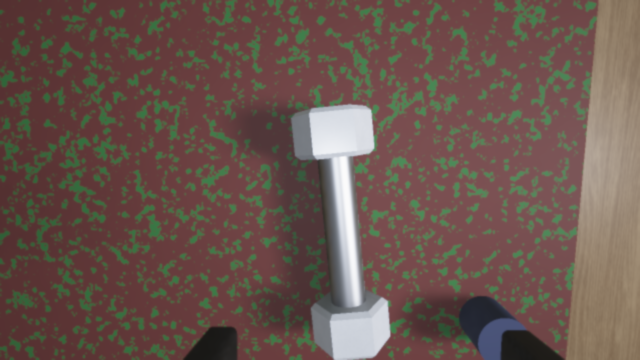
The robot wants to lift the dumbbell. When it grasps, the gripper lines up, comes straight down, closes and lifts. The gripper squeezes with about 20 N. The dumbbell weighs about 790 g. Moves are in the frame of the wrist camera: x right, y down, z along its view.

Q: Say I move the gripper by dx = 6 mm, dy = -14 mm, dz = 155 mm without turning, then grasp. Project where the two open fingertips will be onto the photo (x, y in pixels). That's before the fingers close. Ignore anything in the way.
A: [293, 228] and [402, 229]

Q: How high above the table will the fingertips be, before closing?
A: 19 mm

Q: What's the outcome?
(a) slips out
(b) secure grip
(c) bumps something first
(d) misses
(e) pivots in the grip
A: b

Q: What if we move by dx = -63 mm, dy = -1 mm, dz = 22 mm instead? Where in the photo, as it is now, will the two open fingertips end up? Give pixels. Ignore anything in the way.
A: [67, 314] and [284, 317]
